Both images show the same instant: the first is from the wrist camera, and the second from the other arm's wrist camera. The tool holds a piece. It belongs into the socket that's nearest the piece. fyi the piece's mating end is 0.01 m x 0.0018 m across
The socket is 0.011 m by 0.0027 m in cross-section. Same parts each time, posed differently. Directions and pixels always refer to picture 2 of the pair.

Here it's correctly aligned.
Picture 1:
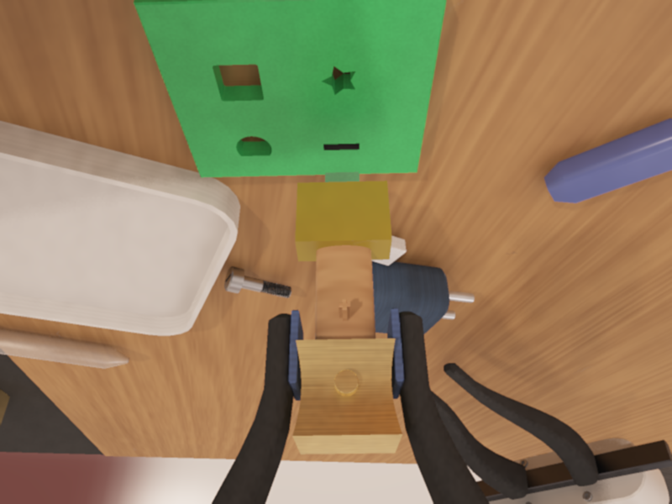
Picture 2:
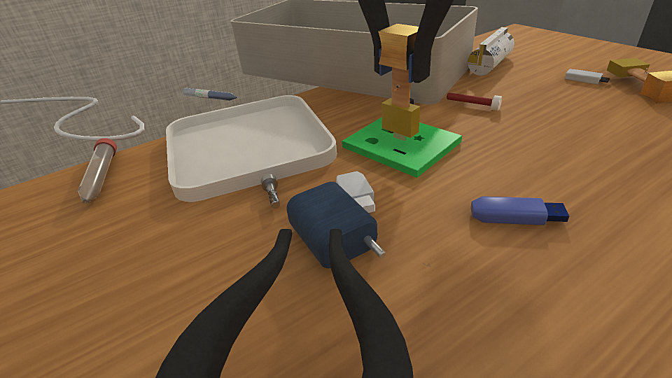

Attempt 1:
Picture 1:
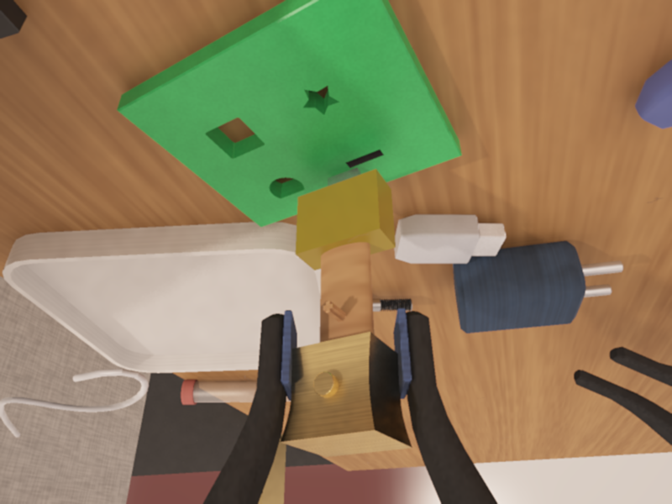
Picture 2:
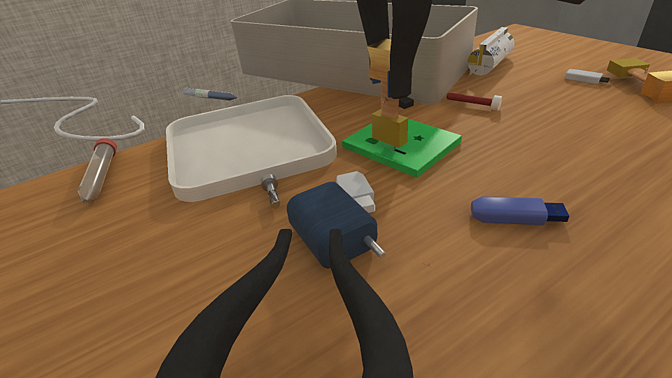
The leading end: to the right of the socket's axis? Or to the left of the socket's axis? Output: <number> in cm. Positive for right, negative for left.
-0.74
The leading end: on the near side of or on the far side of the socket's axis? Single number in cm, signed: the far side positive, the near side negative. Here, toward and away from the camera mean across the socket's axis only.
+0.31
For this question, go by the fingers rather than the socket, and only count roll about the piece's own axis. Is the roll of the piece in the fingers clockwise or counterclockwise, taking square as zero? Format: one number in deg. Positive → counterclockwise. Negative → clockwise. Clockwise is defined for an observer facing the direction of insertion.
+28
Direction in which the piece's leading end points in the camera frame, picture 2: [0.08, 0.80, 0.59]

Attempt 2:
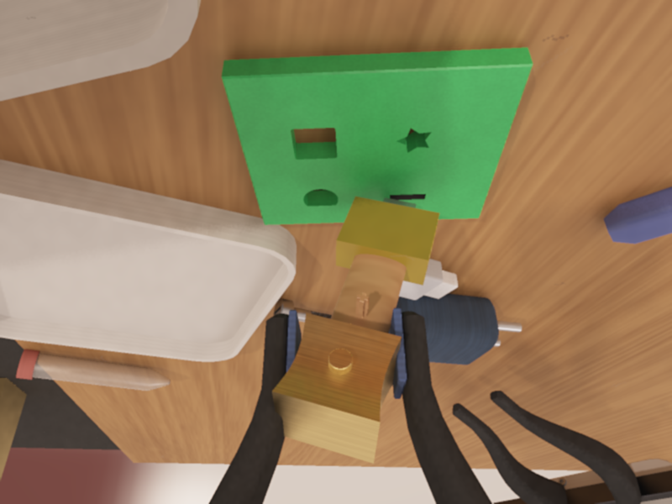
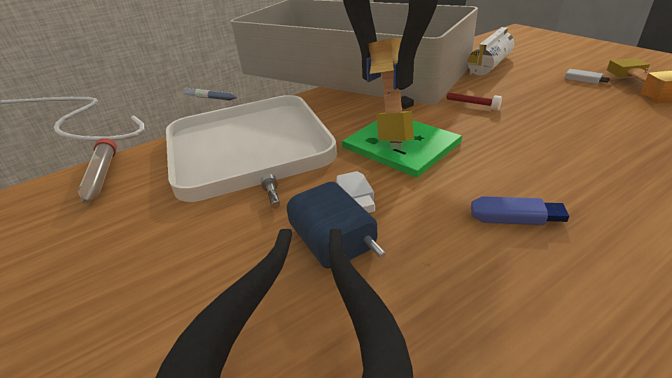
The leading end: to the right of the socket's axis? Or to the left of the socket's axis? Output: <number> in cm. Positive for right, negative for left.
-0.22
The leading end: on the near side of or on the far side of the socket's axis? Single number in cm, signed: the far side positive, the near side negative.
+0.11
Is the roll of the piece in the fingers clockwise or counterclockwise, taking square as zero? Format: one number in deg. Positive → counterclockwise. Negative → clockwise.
-2
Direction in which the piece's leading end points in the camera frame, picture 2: [0.12, 0.96, 0.26]
